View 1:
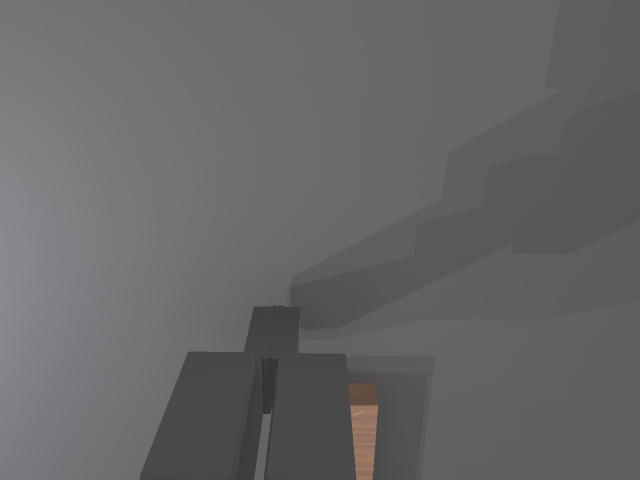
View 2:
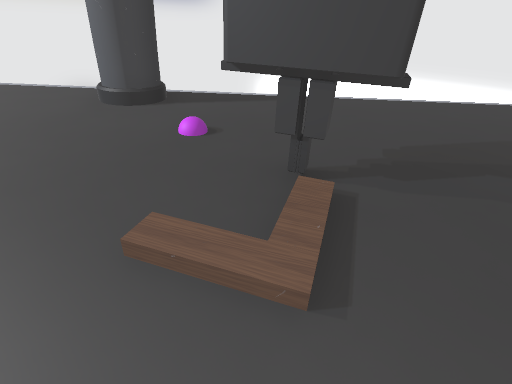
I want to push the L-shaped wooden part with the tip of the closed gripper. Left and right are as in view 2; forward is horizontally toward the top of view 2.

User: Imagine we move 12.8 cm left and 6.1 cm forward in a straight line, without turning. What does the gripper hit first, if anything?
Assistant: Nothing
